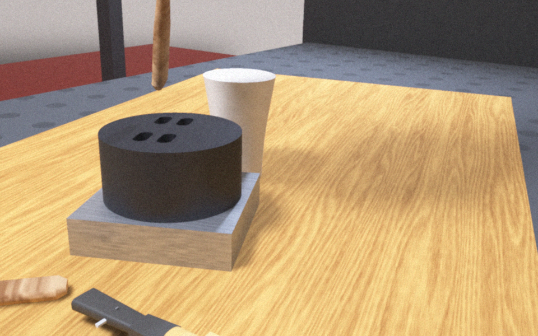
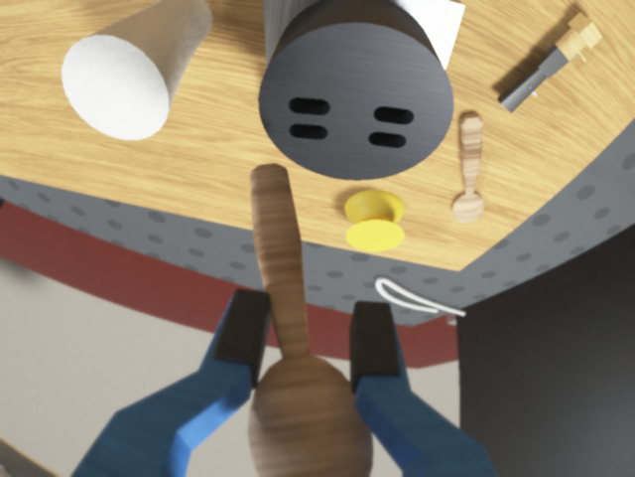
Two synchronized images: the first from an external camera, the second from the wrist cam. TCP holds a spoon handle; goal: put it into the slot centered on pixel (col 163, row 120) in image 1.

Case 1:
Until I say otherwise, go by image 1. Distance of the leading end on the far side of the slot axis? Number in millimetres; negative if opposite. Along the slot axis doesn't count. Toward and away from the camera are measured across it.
15.7

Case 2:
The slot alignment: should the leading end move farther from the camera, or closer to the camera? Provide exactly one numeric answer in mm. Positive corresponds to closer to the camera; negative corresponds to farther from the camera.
15.7

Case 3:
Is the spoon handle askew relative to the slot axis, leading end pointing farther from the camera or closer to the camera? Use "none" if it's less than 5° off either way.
Farther

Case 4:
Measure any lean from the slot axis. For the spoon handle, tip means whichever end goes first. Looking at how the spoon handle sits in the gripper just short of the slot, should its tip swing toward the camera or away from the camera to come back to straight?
Its tip should swing 17° toward the camera.

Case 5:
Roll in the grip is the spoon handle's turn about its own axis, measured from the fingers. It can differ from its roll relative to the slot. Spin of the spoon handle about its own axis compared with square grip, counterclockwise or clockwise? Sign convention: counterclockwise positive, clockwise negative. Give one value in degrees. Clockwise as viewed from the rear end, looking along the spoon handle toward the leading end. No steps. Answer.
1

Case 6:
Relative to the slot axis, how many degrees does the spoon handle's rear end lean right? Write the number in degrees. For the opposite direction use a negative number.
4

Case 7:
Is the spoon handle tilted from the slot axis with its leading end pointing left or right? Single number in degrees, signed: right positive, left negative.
-4

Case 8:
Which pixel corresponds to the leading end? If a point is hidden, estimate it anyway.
(159, 87)

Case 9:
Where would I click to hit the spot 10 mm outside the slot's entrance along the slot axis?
(162, 103)

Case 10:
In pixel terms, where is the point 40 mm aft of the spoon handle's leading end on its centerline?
(162, 23)

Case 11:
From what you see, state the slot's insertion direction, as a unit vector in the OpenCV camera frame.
[-0.03, 0.94, 0.34]

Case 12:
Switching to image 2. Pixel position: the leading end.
(267, 167)

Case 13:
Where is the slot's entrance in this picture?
(308, 131)

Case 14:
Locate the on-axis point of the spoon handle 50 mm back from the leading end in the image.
(282, 271)

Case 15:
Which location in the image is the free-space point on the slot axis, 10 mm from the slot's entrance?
(305, 148)

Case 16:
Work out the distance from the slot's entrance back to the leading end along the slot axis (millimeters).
16.1 mm

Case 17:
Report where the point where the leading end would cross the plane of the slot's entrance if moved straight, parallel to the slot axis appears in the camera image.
(274, 140)

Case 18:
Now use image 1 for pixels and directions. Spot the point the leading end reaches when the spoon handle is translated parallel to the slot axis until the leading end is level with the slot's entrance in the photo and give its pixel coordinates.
(160, 113)
